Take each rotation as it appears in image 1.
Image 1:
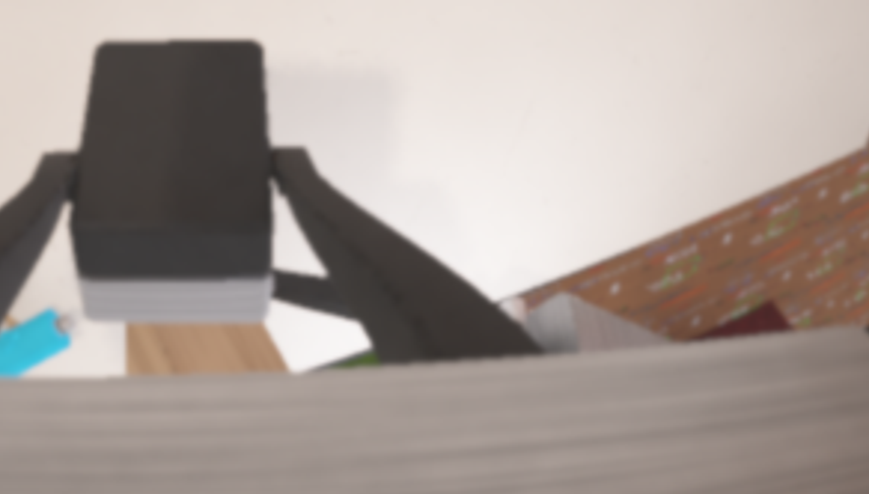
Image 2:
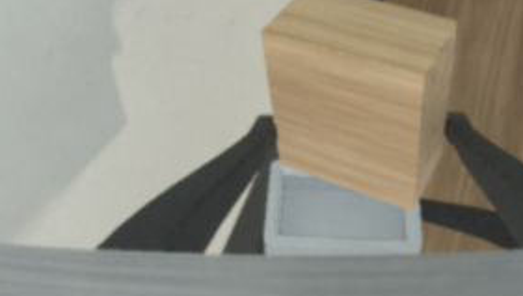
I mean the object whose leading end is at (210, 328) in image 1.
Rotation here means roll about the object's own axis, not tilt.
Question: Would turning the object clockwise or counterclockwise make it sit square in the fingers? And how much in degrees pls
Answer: 26 degrees clockwise

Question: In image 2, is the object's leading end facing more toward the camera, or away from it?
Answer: away

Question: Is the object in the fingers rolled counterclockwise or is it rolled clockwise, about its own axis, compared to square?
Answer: counterclockwise
